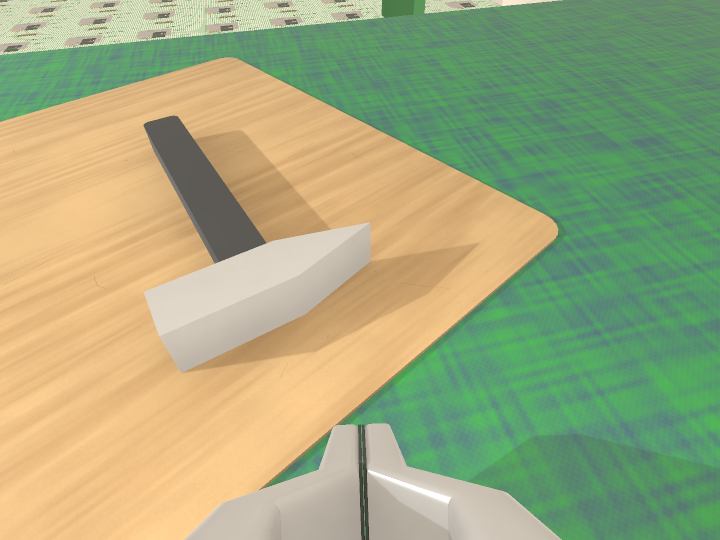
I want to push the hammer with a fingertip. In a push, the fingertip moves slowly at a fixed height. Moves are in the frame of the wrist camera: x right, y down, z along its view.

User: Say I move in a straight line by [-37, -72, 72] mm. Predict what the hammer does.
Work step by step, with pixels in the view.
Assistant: The push goes from [362, 463] to [279, 226].
In the view, it goes mostly up.
The center of mass is at [248, 279]. Projected to the push's height, it's at [244, 266].
The push's line passes right of the center of mass.
Pushing up, right of the center of mass, turns it counterclockwise.
Answer: It slides, and turns counterclockwise by about 40° (seen from above).

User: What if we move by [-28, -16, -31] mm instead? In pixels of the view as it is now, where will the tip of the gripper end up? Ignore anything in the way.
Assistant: [223, 456]

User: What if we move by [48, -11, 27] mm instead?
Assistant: [503, 394]

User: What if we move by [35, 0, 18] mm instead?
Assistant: [472, 438]

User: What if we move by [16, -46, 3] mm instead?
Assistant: [417, 295]

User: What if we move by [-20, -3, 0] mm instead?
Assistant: [290, 453]
